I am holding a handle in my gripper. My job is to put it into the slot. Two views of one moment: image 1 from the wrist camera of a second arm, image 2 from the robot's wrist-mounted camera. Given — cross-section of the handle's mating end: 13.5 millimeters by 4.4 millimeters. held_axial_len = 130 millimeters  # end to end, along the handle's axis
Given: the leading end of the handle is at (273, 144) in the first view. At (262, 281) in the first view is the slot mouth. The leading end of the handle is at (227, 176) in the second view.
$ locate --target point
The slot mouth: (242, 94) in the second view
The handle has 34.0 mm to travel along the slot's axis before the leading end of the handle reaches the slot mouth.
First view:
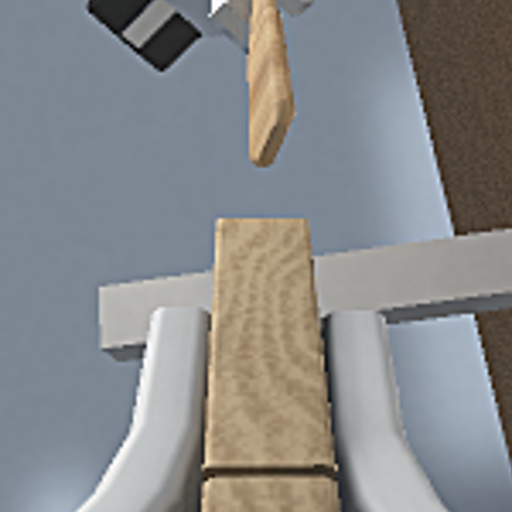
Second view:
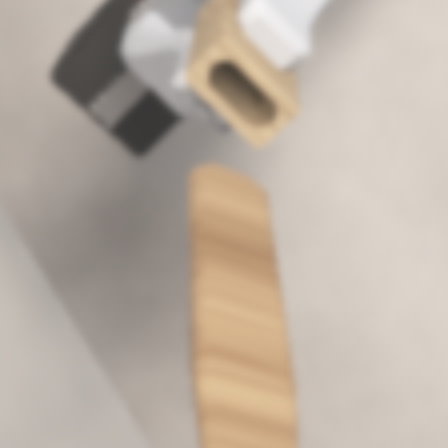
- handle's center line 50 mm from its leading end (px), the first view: (265, 44)
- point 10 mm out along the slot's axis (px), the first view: (261, 234)
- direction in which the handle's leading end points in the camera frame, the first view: [0.00, 0.47, -0.88]
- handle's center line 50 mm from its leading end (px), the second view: (243, 373)
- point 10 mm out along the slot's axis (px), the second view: (241, 113)
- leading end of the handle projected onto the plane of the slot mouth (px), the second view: (233, 102)
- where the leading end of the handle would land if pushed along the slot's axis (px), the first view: (280, 280)
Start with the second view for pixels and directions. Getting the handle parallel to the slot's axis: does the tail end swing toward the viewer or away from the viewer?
toward
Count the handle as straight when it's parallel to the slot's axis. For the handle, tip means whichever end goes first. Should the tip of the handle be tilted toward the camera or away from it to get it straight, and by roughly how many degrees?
Away from the camera, 3°
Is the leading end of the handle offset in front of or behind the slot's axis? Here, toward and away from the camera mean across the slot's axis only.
behind
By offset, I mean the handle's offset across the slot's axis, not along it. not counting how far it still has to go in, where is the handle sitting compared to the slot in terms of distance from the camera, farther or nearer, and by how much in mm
farther, 1.6 mm
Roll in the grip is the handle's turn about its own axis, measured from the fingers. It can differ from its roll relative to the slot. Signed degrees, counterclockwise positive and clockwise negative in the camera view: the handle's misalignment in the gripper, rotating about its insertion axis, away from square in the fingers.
-24°
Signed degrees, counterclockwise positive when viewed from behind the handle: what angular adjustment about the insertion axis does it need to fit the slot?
-22
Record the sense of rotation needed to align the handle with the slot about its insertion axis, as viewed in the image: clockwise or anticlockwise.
clockwise
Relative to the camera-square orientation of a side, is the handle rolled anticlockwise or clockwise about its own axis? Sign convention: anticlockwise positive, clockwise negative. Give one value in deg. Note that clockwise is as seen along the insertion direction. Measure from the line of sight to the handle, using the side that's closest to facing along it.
-27
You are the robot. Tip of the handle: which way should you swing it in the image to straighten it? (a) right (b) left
a
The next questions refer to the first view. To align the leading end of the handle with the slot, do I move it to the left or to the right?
left
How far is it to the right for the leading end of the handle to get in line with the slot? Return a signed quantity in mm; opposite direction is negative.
-2.3
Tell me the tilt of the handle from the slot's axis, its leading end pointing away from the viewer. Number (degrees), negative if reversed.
-5
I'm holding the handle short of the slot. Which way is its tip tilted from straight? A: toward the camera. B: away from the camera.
A
